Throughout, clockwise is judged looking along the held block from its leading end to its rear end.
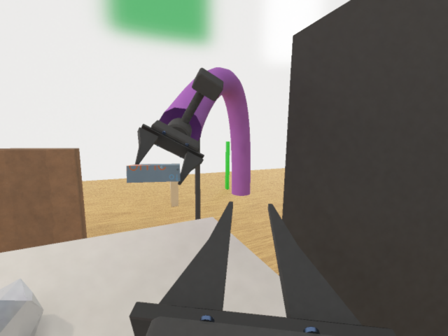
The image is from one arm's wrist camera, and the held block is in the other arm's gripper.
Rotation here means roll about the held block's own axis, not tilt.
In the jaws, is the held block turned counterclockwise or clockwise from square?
counterclockwise
